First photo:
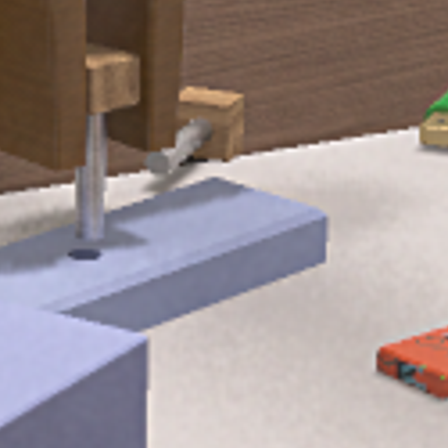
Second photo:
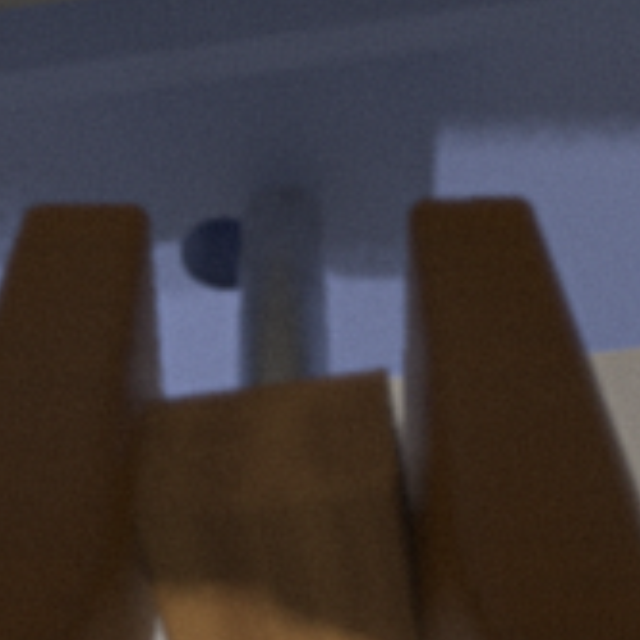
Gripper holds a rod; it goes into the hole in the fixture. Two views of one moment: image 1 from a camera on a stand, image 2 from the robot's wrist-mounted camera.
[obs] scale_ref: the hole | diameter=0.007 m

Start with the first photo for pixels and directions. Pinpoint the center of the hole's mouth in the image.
(85, 254)

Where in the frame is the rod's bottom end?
(89, 235)

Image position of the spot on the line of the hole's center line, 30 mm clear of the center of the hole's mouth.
(87, 111)

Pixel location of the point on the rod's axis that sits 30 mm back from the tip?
(90, 91)

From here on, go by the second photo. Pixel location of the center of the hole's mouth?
(225, 254)

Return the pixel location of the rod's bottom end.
(282, 220)

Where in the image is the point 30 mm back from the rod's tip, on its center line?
(283, 500)

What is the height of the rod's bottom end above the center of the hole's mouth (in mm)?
1.8 mm

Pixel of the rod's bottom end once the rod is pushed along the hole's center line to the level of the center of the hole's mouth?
(283, 206)

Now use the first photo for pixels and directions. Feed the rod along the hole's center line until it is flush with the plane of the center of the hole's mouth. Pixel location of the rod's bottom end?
(89, 244)

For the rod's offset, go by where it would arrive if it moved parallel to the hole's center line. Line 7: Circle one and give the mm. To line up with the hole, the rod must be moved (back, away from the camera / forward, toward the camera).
Forward, toward the camera, 6.2 mm

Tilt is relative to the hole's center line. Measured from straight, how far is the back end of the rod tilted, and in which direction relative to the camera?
2°, away from the camera

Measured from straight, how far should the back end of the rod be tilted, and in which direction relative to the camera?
2°, toward the camera
